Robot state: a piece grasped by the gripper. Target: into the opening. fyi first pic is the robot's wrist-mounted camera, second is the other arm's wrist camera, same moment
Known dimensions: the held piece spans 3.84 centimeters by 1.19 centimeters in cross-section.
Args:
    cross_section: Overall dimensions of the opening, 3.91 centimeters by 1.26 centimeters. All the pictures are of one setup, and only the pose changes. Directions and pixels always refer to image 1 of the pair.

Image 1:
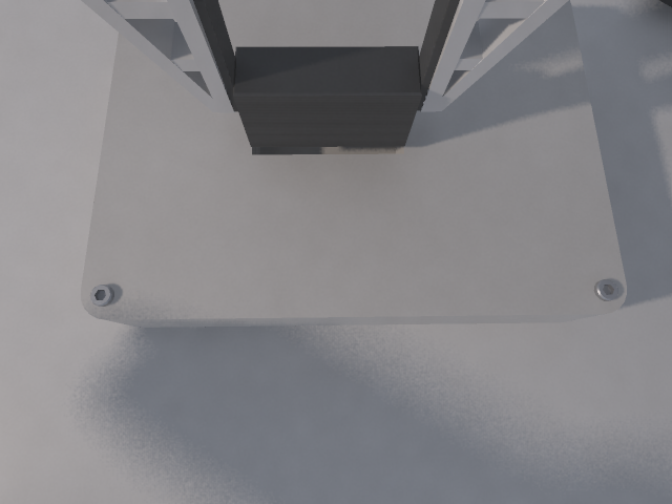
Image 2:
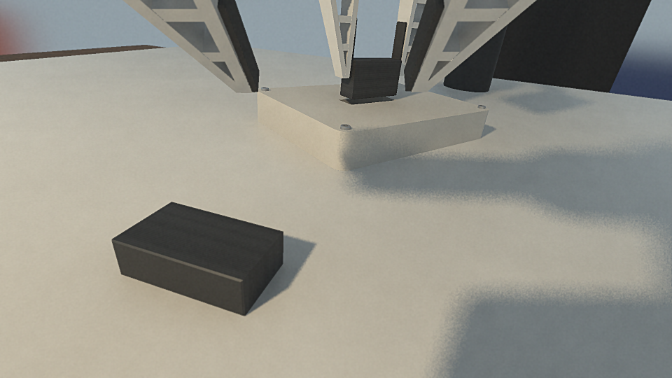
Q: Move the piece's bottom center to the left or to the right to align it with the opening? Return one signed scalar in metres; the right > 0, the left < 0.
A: 0.000
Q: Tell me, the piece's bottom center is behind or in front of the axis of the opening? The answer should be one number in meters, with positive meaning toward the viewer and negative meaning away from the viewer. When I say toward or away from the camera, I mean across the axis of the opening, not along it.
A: 0.000
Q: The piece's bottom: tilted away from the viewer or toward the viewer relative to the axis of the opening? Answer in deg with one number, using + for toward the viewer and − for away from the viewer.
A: 0
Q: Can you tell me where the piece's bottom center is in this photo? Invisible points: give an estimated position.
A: (327, 126)
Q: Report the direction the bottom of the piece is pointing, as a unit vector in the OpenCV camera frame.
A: [-0.01, 0.27, 0.96]

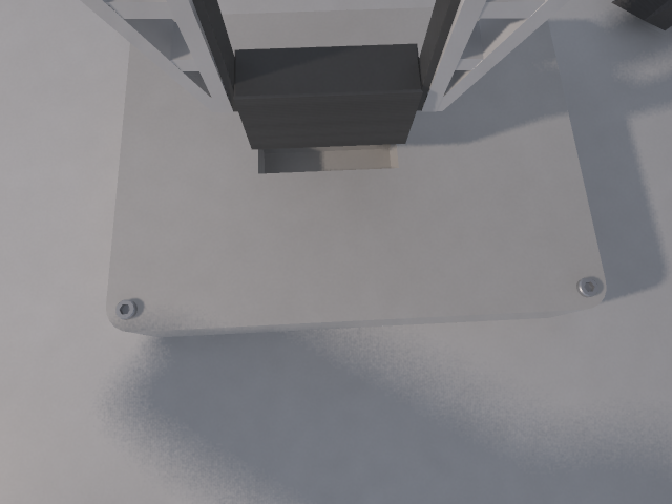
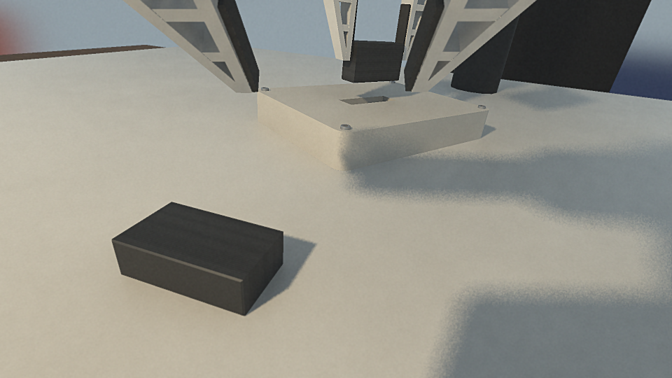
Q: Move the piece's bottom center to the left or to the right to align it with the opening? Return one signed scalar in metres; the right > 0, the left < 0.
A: 0.000
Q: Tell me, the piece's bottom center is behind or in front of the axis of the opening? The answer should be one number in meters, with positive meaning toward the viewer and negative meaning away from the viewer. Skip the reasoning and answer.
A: 0.000
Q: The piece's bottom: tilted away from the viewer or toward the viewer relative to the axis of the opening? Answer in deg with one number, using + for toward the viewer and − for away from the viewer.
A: 0
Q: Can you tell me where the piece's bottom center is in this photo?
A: (327, 126)
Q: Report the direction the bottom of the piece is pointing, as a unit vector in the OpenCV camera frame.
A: [-0.01, 0.27, 0.96]

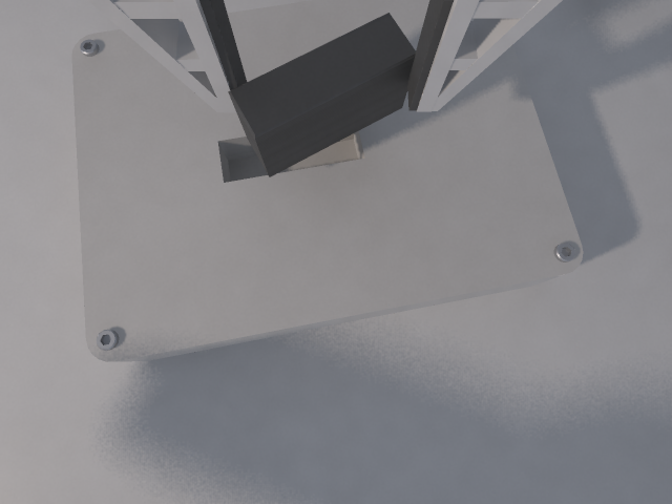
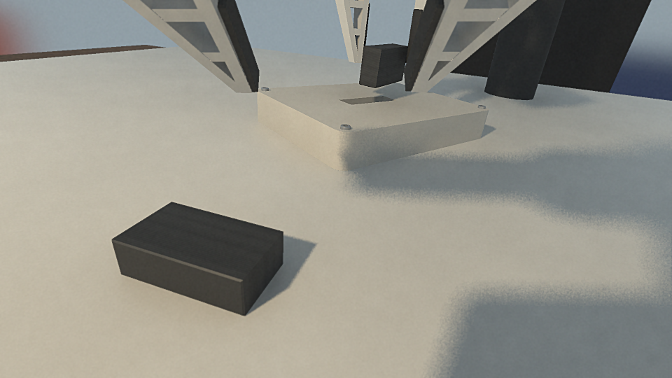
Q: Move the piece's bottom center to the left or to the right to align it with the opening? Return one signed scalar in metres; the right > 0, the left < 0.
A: -0.010
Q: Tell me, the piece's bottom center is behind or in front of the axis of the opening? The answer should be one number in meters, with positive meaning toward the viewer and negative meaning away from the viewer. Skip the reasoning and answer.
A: -0.001
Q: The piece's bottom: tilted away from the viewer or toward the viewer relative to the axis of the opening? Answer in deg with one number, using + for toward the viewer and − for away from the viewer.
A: -2
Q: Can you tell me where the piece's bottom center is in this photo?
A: (325, 123)
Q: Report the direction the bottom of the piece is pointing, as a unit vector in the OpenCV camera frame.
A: [-0.01, 0.22, 0.98]

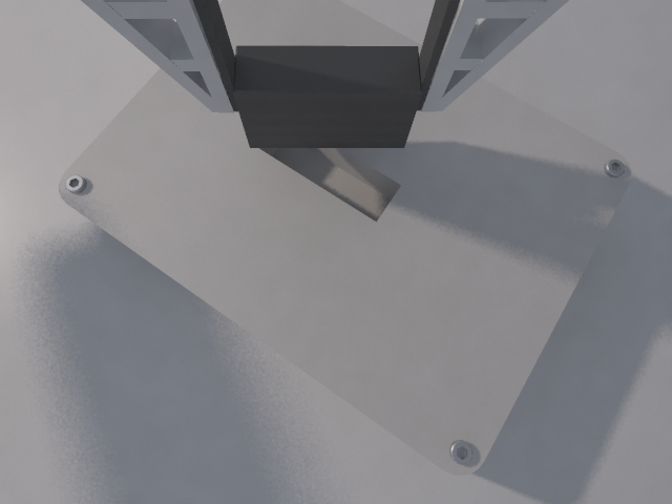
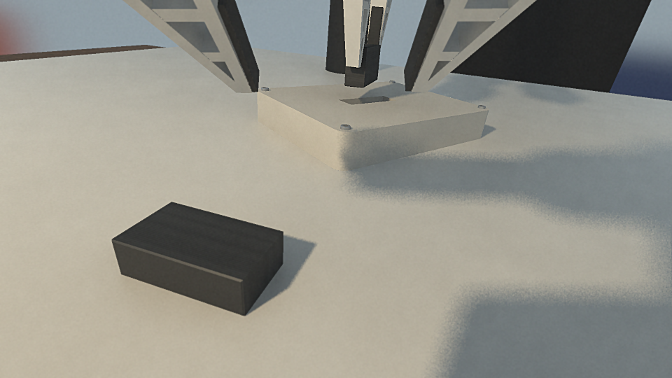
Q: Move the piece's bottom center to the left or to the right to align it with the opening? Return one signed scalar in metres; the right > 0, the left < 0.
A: 0.000
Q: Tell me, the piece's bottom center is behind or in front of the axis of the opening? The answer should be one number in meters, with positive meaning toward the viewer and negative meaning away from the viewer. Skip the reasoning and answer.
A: -0.006
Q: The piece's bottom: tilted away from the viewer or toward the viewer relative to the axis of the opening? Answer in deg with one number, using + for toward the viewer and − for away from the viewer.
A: 2
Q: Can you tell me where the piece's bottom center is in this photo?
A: (327, 128)
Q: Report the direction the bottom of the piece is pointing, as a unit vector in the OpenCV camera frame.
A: [-0.02, 0.32, 0.95]
